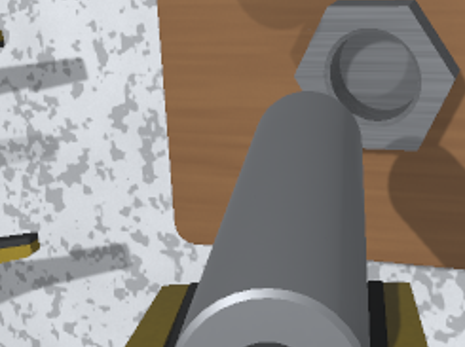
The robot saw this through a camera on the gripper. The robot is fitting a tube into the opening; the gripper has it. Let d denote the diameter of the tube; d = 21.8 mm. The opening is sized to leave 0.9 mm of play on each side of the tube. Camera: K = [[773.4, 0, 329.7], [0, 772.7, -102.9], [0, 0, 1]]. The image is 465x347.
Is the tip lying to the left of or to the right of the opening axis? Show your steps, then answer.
Tip at [308, 144], opening at [371, 77]
Gap along the axis ≈ 47.0 mm
Pushed straight in, it lands at [367, 78]
Its miss has a component of 4.0 px to the left
Scale that way ≈ 3.75 px/mm
Offset = 4.0 / 3.75 = 1.1 mm
Final answer: Left

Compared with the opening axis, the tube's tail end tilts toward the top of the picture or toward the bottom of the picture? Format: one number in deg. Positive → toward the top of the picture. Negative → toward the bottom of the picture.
2

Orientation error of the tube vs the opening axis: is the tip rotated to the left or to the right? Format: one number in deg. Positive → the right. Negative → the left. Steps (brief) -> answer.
Tip at [308, 144]
50 mm back along its center line: [287, 271]
If it were straight, that would be at [190, 274]
The difference has a component of 92.5 px to the right
At about 6.71 px/mm, that's 92.5 / 6.71 = 13.8 mm
Its tail end leans asin(13.8 / 50) = 16° that way, so its tip points to the left
Final answer: -16
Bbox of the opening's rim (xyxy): [328, 33, 416, 122]
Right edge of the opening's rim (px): [416, 82]
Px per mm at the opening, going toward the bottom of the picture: 3.8
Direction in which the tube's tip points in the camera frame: [0.03, -0.03, 1.00]
